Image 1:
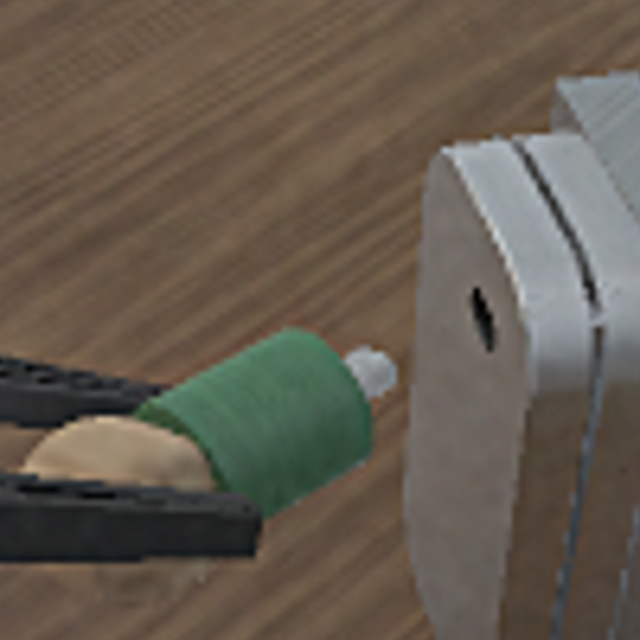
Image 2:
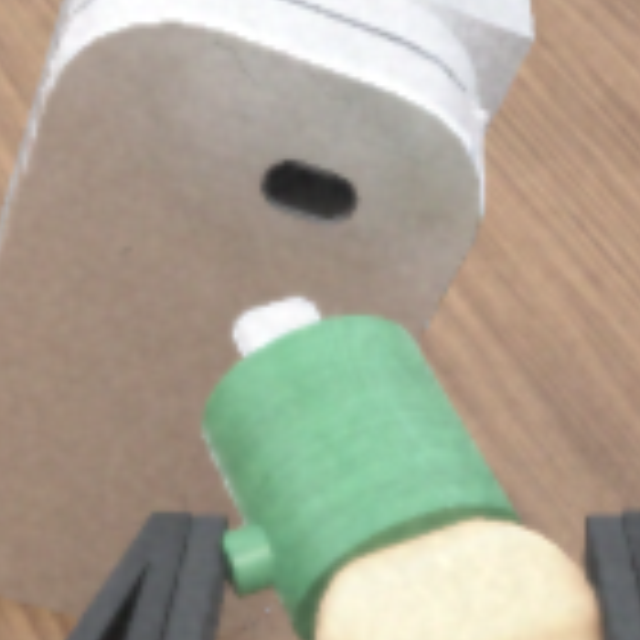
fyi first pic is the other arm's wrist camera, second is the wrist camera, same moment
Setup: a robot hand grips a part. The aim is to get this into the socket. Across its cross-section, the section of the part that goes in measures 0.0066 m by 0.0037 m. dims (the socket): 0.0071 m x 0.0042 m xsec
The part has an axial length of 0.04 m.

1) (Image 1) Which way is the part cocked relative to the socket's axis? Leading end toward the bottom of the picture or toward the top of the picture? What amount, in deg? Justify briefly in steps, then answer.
Leading end at (377,366)
20 mm back along its center line: (227,450)
If it were straight, that would be at (188,396)
The difference has a component of 58.5 px toward the bottom of the picture
At about 10.05 px/mm, that's 58.5 / 10.05 = 5.8 mm
Its back end leans asin(5.8 / 20) = 17° that way, so its leading end points toward the top of the picture
So: up, 17°
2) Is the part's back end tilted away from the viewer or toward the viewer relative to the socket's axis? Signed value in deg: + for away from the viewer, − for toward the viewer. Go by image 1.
-20
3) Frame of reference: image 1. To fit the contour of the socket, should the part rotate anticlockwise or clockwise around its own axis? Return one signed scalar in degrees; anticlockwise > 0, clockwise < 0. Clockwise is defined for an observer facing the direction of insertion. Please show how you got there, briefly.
Across its leading end, its midline runs from (373,350) to (381,382)
Matched to the socket, that would run from (378,352) to (377,379)
So it's rolled about 23° anticlockwise
So: -23
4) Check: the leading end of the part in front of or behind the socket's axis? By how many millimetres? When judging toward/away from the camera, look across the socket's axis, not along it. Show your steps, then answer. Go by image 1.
Image 1: leading end at (377,366), socket at (483,319)
Image 2: leading end at (272,320), socket at (309,193)
Let g be the gap along the axis, d the offset away from image 1's camera, and s the offset downward in image 1
s ≈ 3.1 mm
In image 1 it looks 11.6 mm out along the axis: 0.96 g + 0.29 d = 11.6
In image 2 it looks -2.1 mm across the axis (right is positive): -0.9 d + 0.43 s = -2.1
Solving: g = 10.9 mm, d = 3.8 mm
So: behind, 3.8 mm
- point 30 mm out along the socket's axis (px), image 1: (197,363)
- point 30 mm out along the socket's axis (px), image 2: (290,449)
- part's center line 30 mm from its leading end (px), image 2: (438,632)
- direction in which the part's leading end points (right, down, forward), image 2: [-0.40, -0.74, 0.54]
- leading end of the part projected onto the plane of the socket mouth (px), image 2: (280,236)
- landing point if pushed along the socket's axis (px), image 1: (477,350)
